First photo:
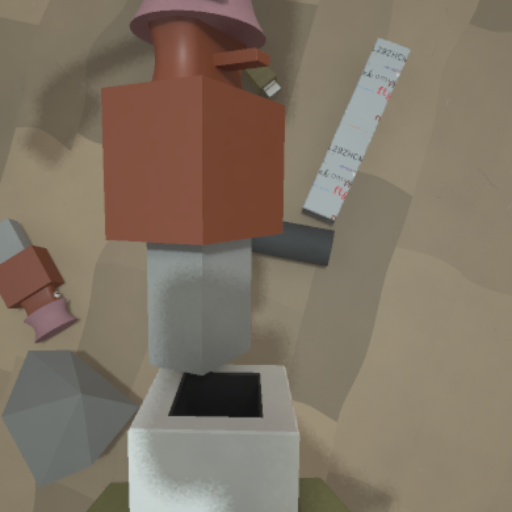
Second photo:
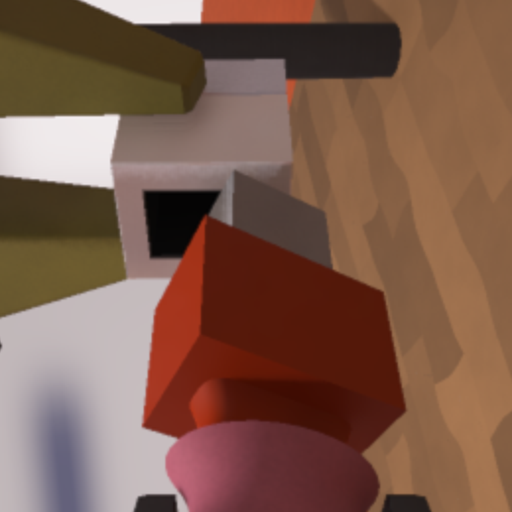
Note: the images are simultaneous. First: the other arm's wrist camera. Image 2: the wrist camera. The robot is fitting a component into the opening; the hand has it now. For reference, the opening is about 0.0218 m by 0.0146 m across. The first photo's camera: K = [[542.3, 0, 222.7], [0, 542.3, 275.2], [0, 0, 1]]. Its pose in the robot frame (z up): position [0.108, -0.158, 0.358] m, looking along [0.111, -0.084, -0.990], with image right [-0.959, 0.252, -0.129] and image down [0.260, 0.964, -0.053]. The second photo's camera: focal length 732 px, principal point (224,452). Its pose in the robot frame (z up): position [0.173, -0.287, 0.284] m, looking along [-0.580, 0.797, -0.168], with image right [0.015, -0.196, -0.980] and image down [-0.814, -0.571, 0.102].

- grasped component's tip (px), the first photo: (202,358)
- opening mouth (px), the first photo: (219,391)
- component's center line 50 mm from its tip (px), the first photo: (201,104)
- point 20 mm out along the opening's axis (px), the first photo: (219,284)
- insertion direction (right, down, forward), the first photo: [0.00, 0.99, 0.15]
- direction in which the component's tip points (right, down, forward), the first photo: [0.00, 0.99, 0.15]
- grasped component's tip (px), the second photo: (264,215)
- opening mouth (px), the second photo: (203,225)
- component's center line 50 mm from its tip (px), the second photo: (271,412)
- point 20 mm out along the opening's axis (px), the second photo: (200,291)
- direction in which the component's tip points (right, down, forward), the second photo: [0.01, -0.78, 0.62]
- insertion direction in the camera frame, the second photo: [0.01, -0.78, 0.62]
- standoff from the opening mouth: 2.8 mm
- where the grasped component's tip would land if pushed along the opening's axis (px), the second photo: (264,206)
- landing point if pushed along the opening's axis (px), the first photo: (202,371)

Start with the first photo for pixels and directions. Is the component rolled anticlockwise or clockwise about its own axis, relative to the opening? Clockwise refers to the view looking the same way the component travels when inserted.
clockwise

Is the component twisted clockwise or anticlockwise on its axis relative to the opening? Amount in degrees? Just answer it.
clockwise, 27°

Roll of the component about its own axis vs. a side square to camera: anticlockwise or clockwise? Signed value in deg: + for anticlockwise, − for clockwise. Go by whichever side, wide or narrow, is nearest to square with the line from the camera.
-32

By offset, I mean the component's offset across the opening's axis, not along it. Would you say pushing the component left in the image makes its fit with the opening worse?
Yes

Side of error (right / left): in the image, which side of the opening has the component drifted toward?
Left

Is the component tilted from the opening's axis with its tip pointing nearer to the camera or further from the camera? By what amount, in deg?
0°

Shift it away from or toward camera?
Toward

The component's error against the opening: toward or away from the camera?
Away

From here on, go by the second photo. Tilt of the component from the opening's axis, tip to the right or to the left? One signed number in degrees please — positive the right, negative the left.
0

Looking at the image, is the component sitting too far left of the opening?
No
